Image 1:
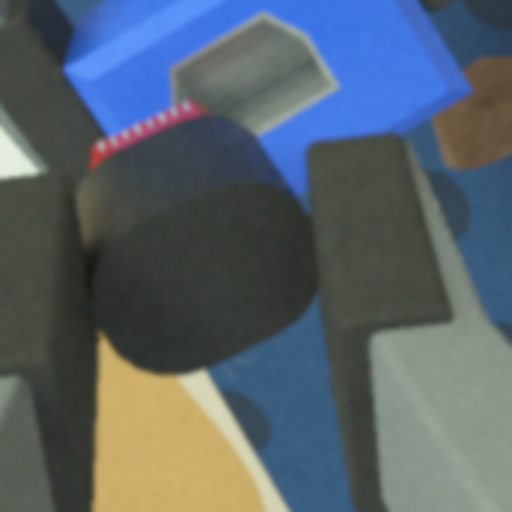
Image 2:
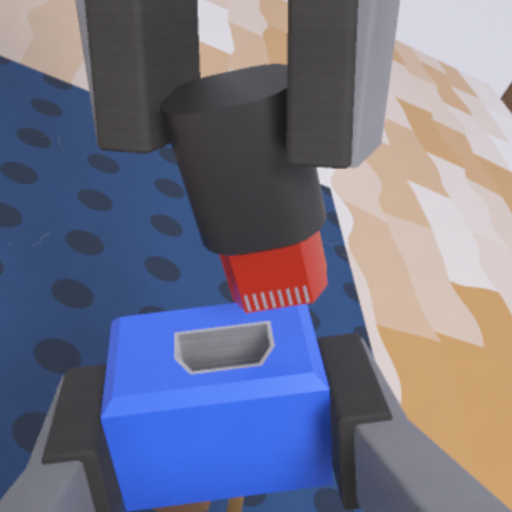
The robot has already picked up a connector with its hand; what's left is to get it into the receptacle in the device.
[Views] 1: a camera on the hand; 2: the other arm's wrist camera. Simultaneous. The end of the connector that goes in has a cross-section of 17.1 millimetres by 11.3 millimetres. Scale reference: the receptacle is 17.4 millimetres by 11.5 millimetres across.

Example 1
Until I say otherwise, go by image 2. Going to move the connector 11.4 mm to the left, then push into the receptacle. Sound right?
No. Tilt the connector's rear end 8° to the right, pivoting on its tip. Turn it 8° anticlockwise, as seen from its rear end. Then make that move, and push it straight in.
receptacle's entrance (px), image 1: (244, 83)
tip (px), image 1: (162, 165)
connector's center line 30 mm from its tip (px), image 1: (197, 250)
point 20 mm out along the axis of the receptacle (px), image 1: (251, 138)
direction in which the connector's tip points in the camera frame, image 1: [-0.18, -0.16, 0.97]
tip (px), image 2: (280, 290)
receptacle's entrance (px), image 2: (224, 347)
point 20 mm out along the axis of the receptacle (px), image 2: (211, 258)
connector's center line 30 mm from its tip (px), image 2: (240, 138)
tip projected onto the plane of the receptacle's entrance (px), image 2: (284, 340)
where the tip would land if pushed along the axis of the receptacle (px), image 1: (163, 132)

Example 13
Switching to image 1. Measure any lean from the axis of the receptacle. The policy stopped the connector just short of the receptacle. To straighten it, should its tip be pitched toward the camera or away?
Its tip should be pitched toward the camera.
